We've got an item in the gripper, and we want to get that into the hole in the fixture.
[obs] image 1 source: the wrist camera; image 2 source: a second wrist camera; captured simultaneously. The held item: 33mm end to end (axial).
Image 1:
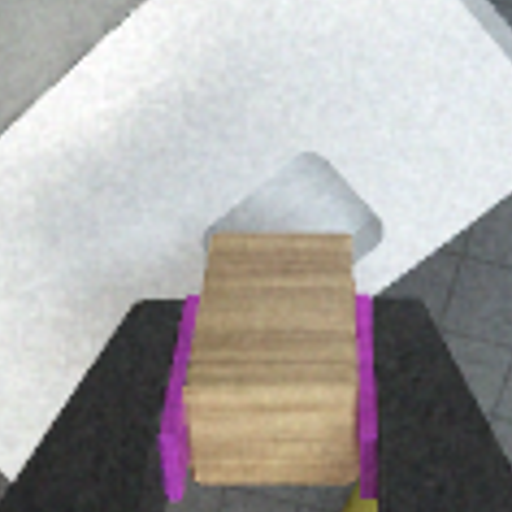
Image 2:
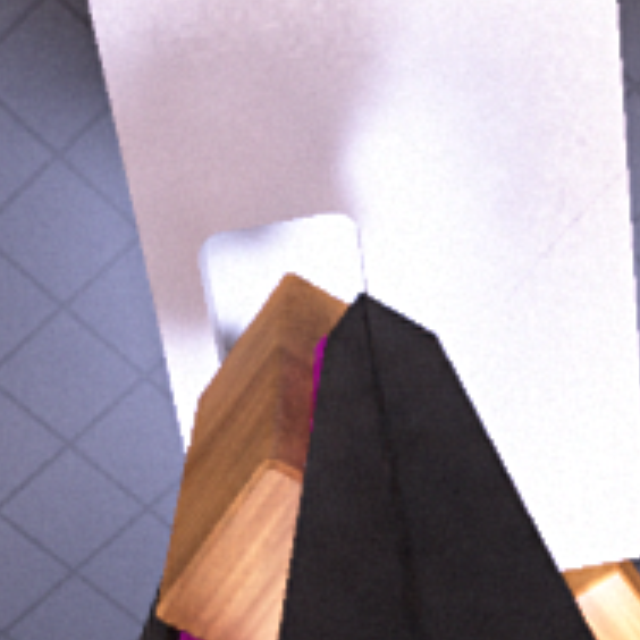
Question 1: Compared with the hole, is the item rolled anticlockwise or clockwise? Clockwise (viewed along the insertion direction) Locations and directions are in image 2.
clockwise
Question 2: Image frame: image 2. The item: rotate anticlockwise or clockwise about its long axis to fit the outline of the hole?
anticlockwise
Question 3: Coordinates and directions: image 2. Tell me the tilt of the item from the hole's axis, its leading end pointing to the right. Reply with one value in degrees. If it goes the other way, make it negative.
+5.7
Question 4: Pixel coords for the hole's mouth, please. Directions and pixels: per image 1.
[292, 237]
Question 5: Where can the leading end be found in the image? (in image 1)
[283, 275]
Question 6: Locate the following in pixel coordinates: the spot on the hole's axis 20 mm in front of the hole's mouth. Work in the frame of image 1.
[275, 305]
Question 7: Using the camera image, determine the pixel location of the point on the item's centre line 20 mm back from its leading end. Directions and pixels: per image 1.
[276, 365]
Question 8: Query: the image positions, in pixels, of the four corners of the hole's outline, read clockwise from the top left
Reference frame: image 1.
[192, 240], [311, 143], [393, 233], [274, 325]
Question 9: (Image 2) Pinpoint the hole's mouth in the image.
[292, 318]
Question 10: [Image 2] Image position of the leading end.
[295, 366]
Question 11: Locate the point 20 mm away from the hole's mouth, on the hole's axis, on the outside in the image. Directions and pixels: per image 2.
[304, 416]
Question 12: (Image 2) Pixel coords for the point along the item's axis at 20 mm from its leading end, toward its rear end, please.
[286, 482]
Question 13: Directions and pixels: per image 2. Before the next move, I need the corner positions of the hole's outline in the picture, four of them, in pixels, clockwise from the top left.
[193, 236], [356, 210], [384, 395], [230, 420]
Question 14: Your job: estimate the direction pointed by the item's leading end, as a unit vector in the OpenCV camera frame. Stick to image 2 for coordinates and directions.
[-0.03, -0.45, 0.89]
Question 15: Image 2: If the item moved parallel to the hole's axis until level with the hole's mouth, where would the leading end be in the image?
[289, 315]
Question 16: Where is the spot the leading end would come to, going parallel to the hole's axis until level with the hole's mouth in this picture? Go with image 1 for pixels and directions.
[291, 239]
